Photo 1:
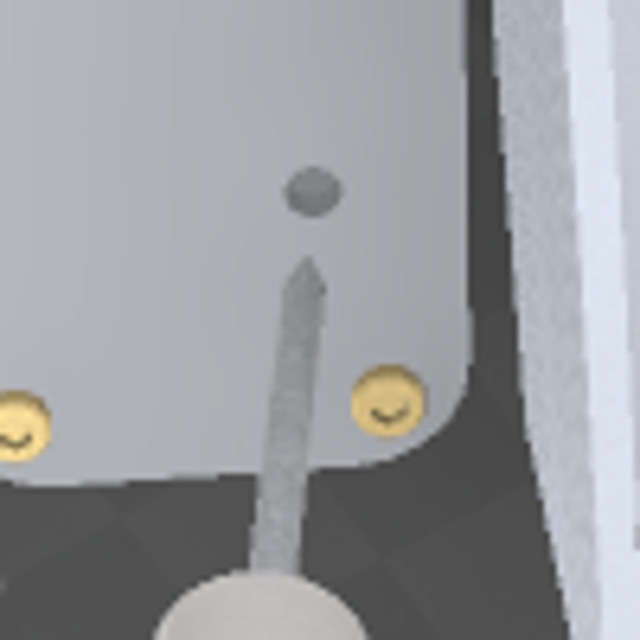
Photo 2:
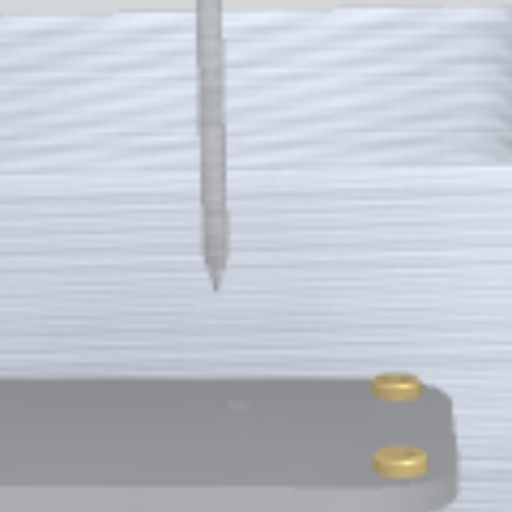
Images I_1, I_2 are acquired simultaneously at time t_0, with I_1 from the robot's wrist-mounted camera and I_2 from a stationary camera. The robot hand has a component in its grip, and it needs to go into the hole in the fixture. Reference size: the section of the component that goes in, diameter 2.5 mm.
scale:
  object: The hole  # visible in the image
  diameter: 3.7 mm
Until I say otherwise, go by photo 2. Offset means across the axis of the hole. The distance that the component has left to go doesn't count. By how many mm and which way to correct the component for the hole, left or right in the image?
2.0 mm right
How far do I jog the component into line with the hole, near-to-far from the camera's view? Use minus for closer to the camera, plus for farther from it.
+0.9 mm
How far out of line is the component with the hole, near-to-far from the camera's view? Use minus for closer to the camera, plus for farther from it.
-0.9 mm
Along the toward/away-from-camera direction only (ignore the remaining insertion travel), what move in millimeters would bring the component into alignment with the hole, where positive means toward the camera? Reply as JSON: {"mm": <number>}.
{"mm": -0.9}
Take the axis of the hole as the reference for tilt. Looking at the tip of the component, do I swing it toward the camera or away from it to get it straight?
Toward
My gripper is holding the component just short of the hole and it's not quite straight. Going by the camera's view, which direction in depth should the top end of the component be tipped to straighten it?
Away from the camera
